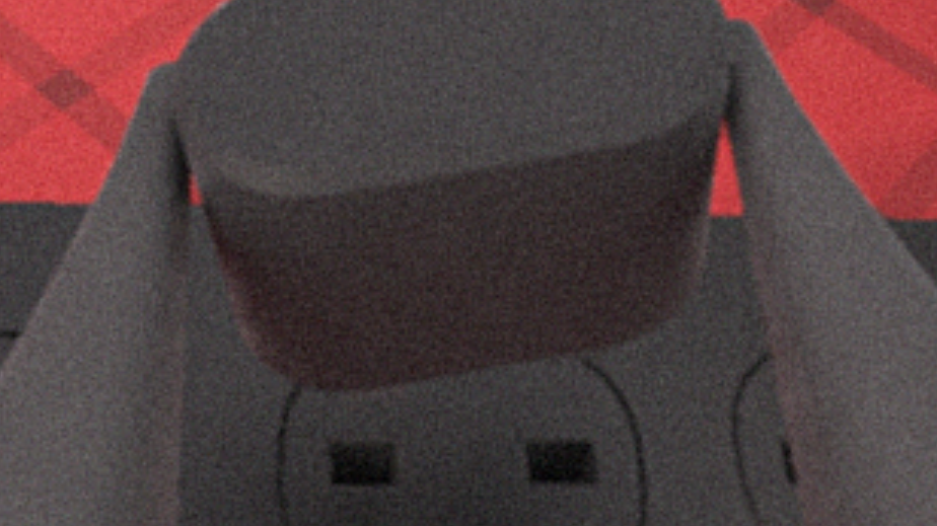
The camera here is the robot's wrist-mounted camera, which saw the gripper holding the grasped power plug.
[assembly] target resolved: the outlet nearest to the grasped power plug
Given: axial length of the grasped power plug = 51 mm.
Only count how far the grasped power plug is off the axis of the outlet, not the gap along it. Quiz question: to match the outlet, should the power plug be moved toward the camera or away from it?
Toward it
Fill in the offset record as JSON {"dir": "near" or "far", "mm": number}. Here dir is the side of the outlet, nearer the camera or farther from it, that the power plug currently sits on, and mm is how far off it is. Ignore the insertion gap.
{"dir": "far", "mm": 5.6}
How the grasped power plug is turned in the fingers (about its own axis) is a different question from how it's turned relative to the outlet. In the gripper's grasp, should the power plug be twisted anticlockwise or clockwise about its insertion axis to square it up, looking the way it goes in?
Clockwise
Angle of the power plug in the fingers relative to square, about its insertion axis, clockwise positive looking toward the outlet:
-7°
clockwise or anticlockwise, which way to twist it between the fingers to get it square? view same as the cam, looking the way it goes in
clockwise
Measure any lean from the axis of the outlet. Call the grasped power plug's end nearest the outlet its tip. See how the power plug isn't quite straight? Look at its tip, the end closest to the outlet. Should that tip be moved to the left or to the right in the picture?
Left
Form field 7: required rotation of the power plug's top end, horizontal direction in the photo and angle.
Right, 9°
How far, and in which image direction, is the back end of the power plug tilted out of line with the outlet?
9° to the left
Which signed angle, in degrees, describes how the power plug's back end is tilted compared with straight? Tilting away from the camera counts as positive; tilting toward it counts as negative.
-2°
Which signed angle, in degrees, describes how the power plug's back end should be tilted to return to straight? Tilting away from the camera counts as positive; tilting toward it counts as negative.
+2°
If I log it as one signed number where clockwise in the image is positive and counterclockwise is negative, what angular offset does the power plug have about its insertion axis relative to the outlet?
-7°
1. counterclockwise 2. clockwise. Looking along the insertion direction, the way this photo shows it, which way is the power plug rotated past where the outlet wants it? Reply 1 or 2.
1
